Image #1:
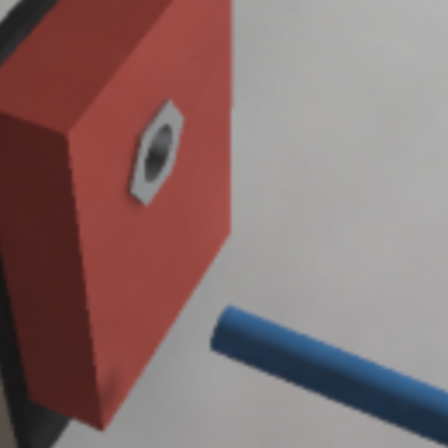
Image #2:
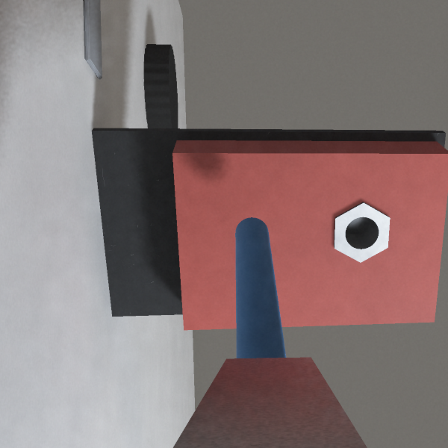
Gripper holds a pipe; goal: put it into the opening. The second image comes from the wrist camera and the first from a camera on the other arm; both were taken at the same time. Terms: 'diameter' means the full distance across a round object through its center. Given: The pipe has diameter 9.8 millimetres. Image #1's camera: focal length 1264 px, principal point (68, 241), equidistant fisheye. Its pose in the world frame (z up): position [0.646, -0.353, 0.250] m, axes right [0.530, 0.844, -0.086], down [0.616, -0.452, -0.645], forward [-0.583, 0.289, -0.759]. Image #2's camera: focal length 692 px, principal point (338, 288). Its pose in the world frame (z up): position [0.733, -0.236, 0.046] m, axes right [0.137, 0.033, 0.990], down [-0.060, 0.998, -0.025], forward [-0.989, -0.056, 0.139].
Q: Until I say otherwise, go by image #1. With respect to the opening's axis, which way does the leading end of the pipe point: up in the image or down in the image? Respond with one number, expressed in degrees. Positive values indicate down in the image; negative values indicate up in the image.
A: 0

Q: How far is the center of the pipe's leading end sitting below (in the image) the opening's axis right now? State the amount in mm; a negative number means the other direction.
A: 27

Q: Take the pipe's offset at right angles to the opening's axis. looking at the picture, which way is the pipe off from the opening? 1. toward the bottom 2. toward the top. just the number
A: 1

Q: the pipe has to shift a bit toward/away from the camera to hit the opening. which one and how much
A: toward, 25 mm

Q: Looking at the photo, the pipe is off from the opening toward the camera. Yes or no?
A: No
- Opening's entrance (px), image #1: (158, 153)
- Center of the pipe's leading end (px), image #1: (221, 328)
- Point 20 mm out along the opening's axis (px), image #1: (258, 189)
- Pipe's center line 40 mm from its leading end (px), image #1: (409, 404)
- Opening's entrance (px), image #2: (362, 233)
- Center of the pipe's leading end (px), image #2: (252, 233)
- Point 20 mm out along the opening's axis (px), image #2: (373, 255)
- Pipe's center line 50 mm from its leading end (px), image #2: (257, 304)
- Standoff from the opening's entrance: 16 mm
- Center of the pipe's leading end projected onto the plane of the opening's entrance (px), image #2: (250, 216)
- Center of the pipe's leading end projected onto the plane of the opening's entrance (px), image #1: (149, 299)
